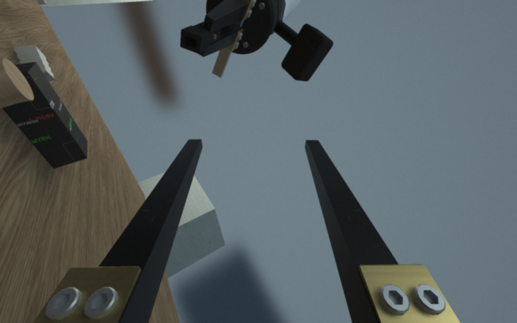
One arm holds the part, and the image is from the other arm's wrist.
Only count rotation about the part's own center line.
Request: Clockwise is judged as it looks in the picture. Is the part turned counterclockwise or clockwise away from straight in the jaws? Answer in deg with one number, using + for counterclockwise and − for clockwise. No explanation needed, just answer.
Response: 10
